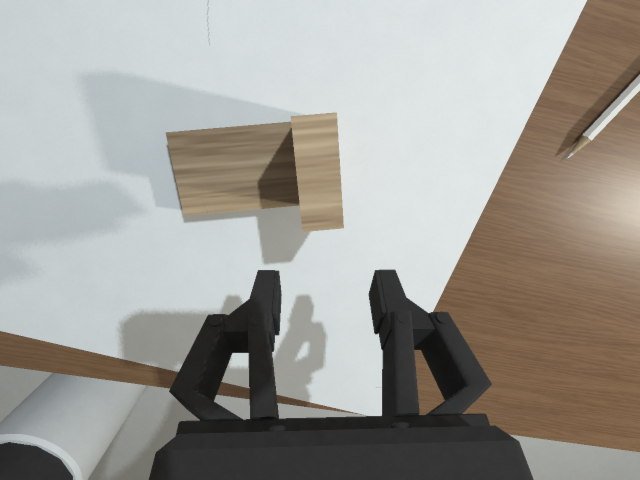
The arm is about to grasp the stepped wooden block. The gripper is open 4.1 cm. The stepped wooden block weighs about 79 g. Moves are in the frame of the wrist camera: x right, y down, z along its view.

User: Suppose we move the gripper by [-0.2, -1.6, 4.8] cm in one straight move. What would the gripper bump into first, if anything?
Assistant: Nothing
